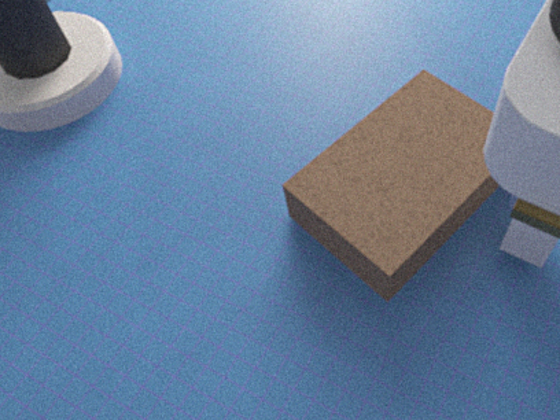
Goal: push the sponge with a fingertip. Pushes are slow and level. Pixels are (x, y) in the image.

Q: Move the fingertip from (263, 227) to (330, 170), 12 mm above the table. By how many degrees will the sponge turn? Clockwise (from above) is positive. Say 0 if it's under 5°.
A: 19
